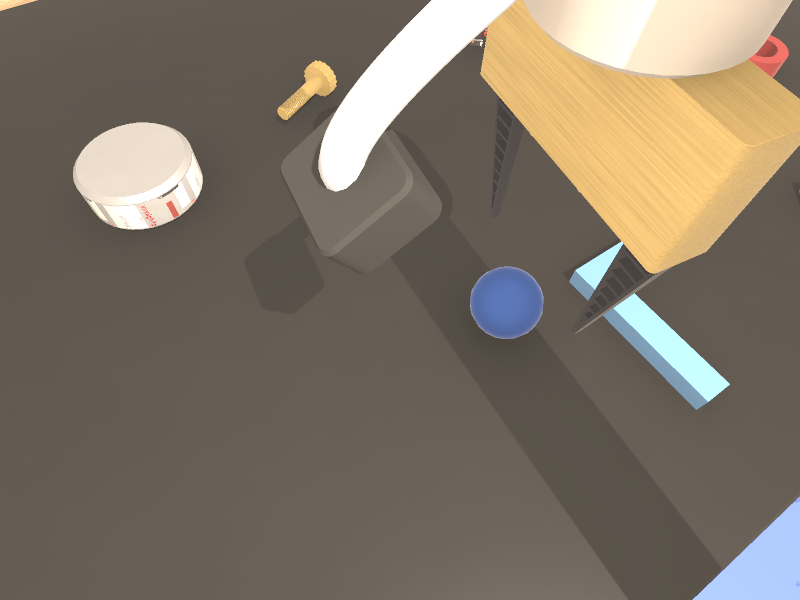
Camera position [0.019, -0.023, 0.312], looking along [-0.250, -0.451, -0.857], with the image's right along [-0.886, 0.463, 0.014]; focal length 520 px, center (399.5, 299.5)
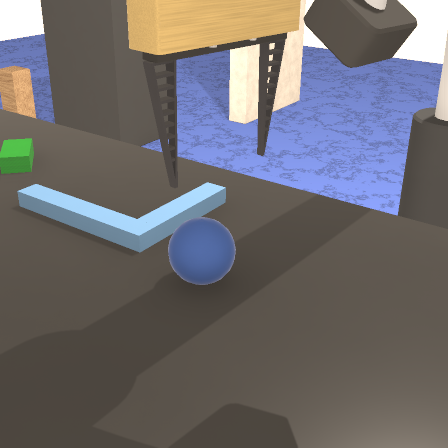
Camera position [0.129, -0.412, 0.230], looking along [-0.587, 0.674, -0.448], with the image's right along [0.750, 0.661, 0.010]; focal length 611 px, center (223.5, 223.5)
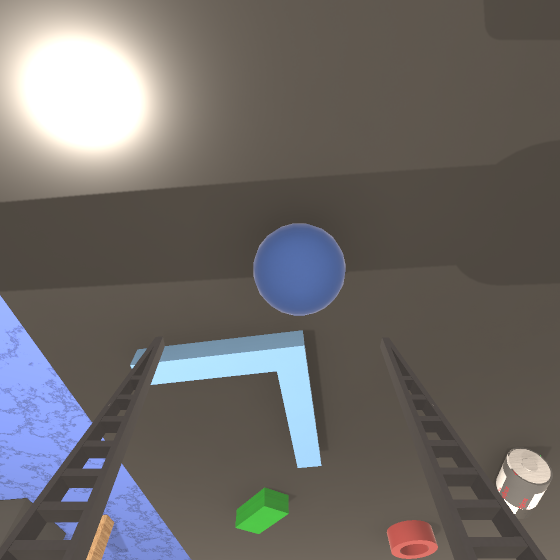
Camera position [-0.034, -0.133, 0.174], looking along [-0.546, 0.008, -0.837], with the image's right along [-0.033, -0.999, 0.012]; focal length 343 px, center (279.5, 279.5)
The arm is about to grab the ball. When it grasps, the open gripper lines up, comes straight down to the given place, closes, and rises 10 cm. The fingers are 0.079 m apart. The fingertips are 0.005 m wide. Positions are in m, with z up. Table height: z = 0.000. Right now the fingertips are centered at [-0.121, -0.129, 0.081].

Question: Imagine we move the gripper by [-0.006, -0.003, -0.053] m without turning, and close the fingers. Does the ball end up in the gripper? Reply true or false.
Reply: true

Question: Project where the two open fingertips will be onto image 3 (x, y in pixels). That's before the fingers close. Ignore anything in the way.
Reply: [200, 275] and [357, 277]

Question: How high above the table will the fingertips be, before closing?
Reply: 0.028 m
